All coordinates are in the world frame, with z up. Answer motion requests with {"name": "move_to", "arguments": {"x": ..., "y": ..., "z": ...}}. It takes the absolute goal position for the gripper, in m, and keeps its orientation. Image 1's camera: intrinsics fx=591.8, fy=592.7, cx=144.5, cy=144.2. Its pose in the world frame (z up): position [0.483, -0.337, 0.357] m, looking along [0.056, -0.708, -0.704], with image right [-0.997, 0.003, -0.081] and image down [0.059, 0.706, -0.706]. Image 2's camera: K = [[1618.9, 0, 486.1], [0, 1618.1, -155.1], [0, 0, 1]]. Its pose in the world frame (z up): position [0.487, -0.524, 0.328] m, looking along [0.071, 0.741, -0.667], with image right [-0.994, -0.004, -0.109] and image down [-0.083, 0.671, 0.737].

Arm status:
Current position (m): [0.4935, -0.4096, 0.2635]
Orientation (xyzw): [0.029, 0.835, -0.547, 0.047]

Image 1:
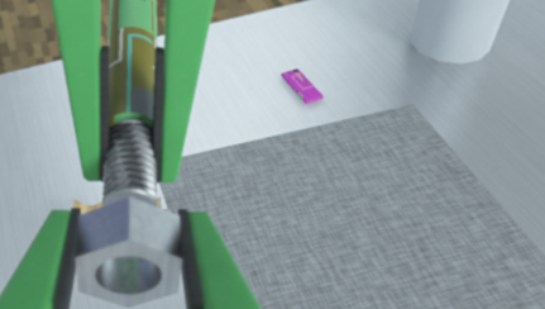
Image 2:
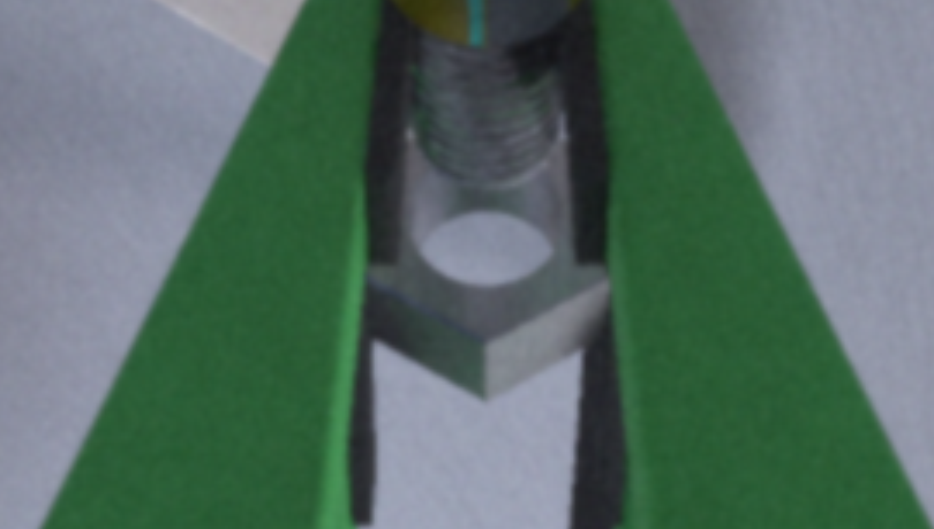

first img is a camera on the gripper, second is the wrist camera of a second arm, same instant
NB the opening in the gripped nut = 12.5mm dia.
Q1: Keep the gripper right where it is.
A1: {"name": "move_to", "arguments": {"x": 0.4935, "y": -0.4096, "z": 0.2635}}

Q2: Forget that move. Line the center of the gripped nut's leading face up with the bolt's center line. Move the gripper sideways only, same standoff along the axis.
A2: {"name": "move_to", "arguments": {"x": 0.4938, "y": -0.4097, "z": 0.2604}}
